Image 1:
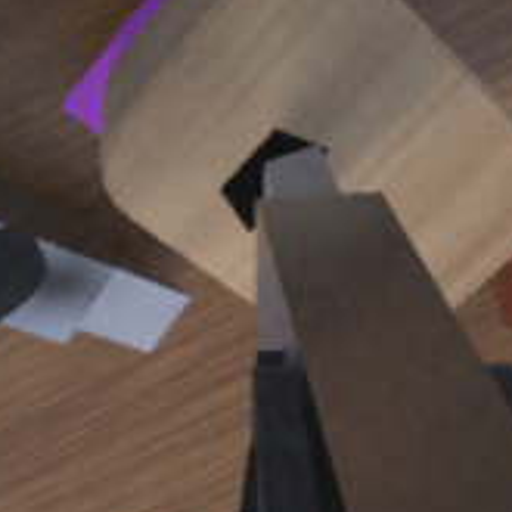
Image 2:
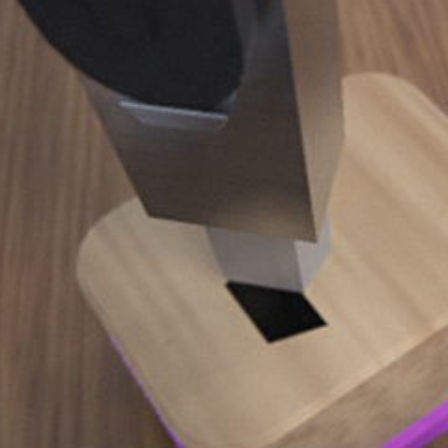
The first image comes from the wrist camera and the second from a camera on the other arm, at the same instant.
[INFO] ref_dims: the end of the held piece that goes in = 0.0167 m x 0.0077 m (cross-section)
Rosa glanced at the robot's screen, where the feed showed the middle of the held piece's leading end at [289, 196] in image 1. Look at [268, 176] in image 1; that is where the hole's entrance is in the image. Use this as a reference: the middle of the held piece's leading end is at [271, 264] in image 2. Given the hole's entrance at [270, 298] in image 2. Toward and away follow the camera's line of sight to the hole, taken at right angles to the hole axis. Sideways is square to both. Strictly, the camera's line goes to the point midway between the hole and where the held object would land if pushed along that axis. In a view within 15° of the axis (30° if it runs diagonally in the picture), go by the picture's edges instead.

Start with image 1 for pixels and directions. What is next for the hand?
Roll the held piece 43 degrees clockwise, as seen from its back end. Shift the held piece 2 mm left and 1 mm towards the camera. Then guide it straight in.
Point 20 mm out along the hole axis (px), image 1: [293, 234]
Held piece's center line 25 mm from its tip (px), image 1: [322, 287]
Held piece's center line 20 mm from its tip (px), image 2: [248, 179]
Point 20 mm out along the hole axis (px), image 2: [245, 220]
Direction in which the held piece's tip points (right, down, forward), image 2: [0.07, 0.39, 0.92]
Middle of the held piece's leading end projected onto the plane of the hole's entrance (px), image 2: [277, 287]
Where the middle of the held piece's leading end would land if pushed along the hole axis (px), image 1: [281, 178]
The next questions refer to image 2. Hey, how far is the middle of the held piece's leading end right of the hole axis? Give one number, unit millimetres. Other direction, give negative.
2
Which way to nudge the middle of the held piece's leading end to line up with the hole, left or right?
Left
